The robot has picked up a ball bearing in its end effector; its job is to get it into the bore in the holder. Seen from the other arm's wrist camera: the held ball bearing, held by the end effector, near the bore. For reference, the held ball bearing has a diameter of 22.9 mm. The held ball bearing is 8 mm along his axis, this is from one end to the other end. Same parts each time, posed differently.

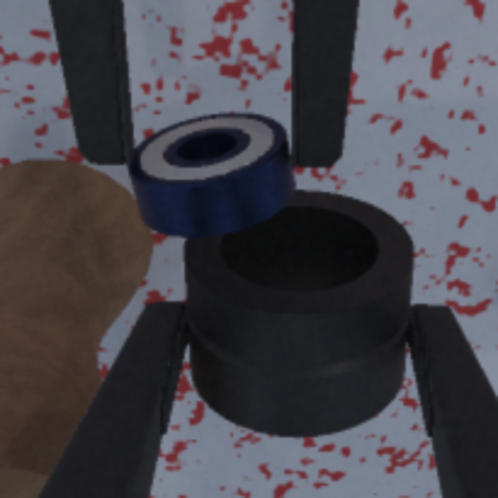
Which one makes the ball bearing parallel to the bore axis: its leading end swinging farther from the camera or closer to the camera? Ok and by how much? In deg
1° farther
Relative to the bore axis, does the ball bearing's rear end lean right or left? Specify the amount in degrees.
10° left
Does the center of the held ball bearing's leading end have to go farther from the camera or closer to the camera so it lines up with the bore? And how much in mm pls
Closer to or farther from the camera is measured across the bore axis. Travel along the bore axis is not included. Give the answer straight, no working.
1 mm closer
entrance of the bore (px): [299, 245]
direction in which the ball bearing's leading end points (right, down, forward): [0.15, 0.85, 0.50]

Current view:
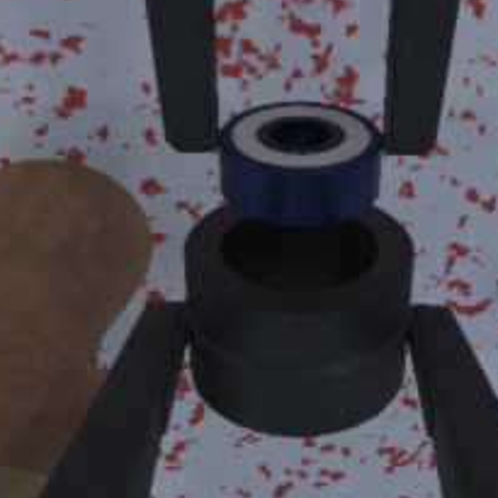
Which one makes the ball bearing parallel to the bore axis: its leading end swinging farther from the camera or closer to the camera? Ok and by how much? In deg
0°
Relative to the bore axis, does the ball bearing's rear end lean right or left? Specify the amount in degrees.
0°
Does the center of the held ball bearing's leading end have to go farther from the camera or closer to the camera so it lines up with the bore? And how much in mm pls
0 mm
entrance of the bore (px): [299, 245]
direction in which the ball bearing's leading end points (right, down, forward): [-0.02, 0.86, 0.52]

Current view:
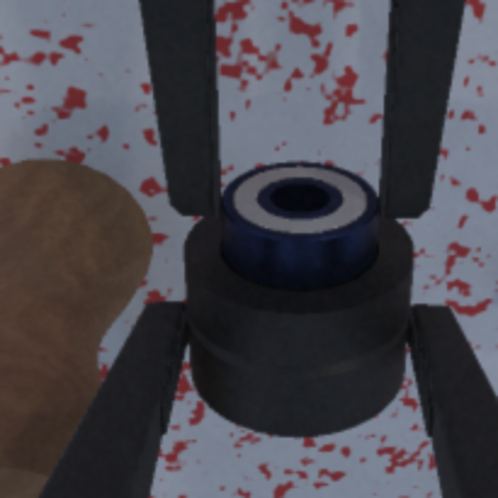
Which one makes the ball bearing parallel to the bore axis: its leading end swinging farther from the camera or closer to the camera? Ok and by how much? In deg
0°
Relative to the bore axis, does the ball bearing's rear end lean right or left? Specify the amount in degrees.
0°
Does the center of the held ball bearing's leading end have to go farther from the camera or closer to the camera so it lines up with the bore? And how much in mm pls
0 mm
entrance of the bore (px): [299, 245]
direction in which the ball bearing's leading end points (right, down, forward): [-0.02, 0.86, 0.52]

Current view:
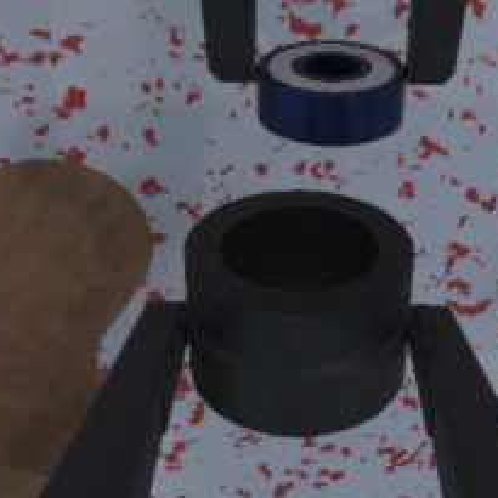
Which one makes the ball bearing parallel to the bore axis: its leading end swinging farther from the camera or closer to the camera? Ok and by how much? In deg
0°
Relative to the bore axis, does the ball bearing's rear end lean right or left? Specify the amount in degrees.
0°
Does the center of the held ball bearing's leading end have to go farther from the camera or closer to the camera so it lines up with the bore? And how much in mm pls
18 mm closer
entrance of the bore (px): [299, 245]
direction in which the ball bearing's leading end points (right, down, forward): [-0.02, 0.86, 0.52]
